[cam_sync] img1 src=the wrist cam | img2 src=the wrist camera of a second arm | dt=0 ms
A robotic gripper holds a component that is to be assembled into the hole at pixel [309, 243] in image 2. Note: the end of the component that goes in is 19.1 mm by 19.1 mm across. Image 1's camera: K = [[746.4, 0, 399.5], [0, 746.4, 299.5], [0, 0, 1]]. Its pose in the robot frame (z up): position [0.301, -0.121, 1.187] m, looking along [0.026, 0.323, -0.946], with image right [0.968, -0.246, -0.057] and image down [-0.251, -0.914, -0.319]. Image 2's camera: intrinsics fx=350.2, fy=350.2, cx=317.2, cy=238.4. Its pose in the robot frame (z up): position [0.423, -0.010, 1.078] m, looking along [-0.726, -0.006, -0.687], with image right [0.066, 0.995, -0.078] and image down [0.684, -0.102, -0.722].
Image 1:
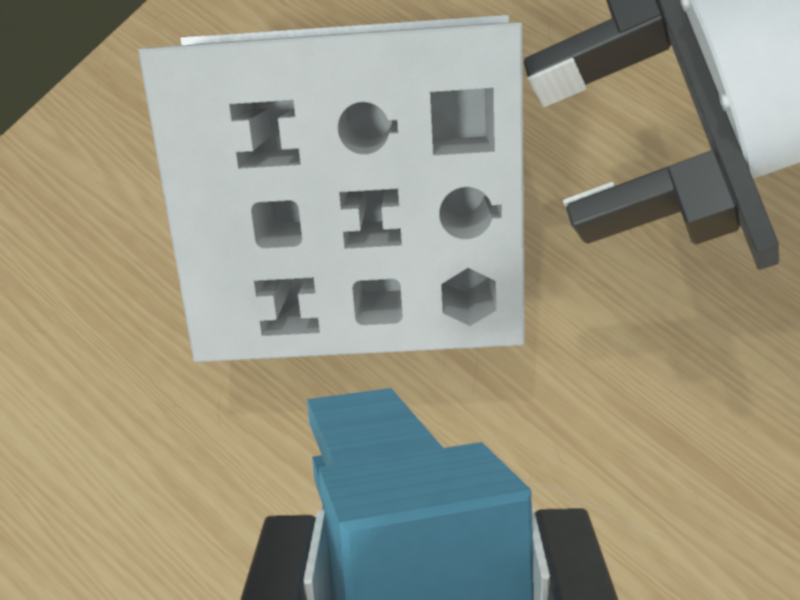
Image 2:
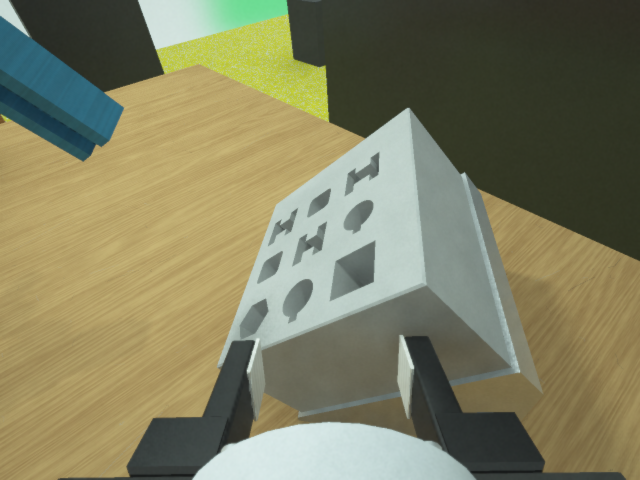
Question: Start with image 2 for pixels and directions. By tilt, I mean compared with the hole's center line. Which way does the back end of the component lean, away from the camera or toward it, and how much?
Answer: Toward the camera, 19 degrees.
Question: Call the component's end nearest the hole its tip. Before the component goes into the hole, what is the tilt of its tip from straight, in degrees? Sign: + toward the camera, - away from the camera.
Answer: -19°
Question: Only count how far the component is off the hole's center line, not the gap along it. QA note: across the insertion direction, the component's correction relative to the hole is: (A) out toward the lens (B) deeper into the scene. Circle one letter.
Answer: A
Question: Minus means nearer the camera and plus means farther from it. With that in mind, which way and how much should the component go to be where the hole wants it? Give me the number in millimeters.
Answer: -18 mm
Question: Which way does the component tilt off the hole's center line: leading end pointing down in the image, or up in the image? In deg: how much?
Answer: 3° up
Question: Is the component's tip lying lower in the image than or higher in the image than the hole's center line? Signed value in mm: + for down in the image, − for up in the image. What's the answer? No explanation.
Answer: 18
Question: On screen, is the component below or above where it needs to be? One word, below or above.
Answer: below
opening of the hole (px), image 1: (370, 219)
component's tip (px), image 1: (352, 434)
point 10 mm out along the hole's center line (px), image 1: (369, 226)
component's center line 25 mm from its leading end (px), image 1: (376, 476)
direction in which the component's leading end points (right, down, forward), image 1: [-0.24, -0.15, 0.96]
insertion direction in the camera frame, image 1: [0.02, -0.35, 0.94]
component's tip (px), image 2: (103, 134)
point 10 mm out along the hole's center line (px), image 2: (294, 231)
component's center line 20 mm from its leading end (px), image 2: (49, 98)
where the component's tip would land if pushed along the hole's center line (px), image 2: (274, 263)
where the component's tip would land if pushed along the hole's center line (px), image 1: (374, 292)
